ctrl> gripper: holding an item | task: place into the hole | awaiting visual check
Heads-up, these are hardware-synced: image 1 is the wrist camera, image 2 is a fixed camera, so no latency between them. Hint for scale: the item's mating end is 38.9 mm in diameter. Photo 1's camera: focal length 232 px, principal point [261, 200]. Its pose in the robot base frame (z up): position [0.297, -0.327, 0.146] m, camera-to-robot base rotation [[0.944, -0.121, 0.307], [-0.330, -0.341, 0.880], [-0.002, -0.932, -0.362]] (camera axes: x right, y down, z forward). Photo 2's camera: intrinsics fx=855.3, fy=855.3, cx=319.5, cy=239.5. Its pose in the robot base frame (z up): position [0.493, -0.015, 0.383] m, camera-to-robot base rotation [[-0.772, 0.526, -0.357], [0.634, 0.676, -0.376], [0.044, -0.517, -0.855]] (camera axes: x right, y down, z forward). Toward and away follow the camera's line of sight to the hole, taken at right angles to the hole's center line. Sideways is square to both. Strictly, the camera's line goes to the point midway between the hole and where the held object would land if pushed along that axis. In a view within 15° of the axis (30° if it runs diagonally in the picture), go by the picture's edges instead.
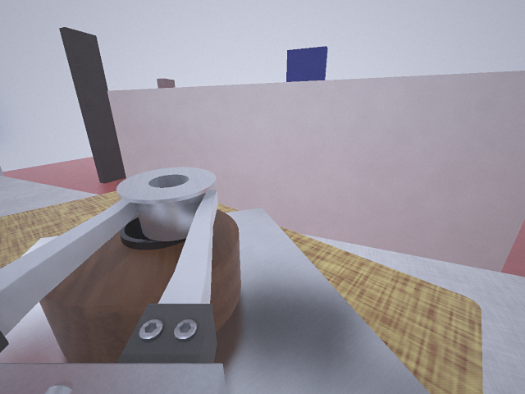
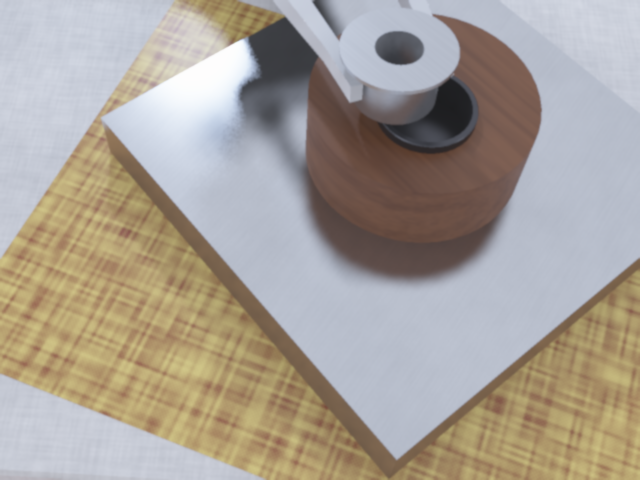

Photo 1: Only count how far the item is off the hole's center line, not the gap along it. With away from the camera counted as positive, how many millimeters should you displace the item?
13.5 mm
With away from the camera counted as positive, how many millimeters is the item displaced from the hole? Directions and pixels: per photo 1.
-13.5 mm
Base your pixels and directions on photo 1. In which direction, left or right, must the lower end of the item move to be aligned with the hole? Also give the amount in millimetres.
9.3 mm left
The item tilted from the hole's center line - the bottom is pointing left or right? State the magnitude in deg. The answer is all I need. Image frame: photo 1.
1° right
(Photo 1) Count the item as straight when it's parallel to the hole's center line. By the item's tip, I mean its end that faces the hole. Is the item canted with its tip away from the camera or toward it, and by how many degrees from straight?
Tip away from the camera, 4°
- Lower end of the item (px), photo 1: [176, 223]
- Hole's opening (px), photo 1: [160, 222]
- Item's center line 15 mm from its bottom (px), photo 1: [172, 201]
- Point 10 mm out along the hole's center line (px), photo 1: [158, 208]
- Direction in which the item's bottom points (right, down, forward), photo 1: [0.00, 0.91, 0.42]
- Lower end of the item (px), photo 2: [393, 93]
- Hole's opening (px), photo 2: [427, 105]
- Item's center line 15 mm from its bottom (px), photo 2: [396, 69]
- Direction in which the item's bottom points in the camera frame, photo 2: [-0.02, 0.57, 0.82]
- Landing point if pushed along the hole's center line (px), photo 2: [392, 99]
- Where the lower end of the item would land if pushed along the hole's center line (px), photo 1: [177, 229]
